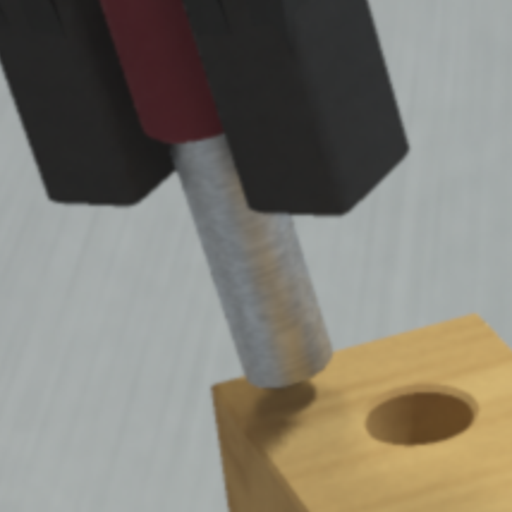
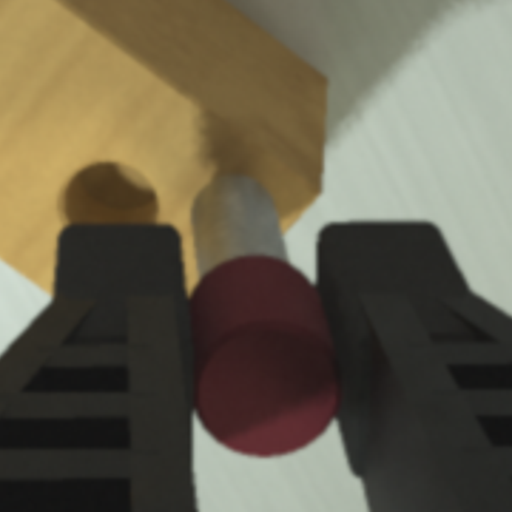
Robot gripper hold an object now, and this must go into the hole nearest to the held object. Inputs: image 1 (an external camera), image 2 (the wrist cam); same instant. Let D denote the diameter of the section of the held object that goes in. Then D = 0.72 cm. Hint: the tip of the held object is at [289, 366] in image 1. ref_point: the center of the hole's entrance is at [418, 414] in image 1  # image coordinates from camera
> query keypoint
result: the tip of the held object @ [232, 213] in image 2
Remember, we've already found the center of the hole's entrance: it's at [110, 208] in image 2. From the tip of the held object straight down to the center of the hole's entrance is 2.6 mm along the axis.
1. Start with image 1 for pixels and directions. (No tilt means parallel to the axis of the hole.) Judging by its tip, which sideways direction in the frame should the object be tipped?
Left

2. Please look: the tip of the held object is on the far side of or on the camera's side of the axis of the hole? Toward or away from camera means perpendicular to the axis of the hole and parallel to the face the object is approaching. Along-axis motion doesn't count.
Far side

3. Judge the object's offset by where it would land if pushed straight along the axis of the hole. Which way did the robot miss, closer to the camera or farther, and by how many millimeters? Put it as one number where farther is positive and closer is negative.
+5.3 mm
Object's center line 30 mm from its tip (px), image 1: [179, 20]
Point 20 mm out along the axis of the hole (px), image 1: [394, 178]
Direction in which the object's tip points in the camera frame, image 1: [0.26, 0.86, 0.45]
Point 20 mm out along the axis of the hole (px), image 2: [76, 317]
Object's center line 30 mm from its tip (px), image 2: [261, 361]
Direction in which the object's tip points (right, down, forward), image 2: [0.01, -0.36, 0.93]
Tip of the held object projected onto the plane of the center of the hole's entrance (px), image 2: [234, 201]
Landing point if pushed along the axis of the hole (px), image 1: [293, 394]
